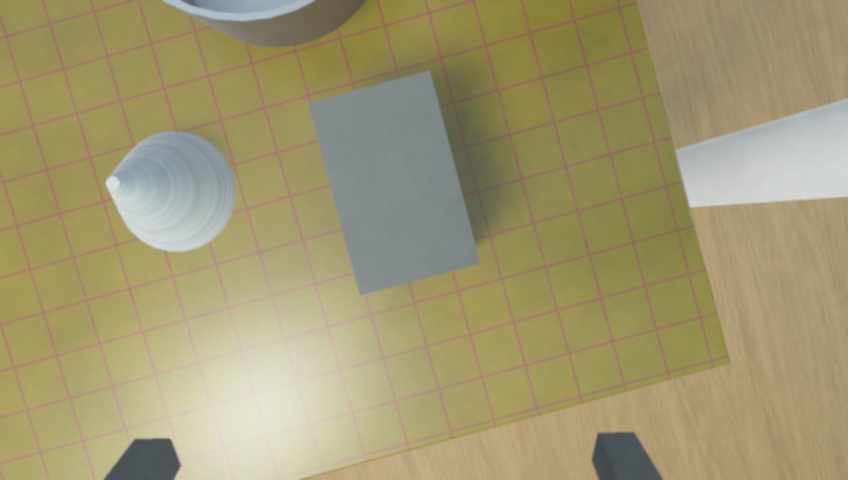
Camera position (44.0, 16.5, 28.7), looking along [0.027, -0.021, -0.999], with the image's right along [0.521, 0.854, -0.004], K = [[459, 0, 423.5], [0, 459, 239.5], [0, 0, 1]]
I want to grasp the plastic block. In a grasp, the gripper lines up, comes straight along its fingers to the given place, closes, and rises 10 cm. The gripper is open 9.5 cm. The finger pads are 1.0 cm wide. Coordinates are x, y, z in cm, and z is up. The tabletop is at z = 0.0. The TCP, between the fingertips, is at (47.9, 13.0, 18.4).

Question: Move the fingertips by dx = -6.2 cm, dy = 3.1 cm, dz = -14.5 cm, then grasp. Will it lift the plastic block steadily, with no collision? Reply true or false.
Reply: true
